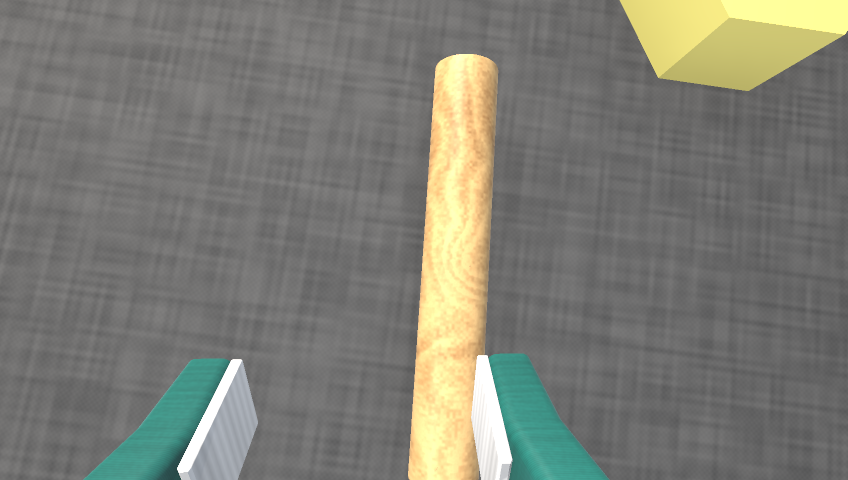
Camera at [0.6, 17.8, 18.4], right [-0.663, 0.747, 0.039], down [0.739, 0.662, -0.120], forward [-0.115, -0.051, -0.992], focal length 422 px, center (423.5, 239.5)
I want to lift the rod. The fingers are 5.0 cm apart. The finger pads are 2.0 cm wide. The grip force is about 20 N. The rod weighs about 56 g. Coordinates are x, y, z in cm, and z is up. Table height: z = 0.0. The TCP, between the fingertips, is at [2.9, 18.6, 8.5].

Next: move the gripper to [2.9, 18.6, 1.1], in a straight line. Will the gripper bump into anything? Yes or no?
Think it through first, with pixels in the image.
Path of the gripper's tip: [363, 389] to [382, 346]
Height above the table: 8.5 cm to 1.1 cm
After 5.4 cm, a finger hits the rod at [452, 373].
Answer: Yes

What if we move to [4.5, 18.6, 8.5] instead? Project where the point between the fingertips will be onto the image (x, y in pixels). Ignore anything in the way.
[316, 443]

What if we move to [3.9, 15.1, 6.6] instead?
[253, 314]

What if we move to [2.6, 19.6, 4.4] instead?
[407, 373]

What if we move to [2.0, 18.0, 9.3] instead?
[370, 346]
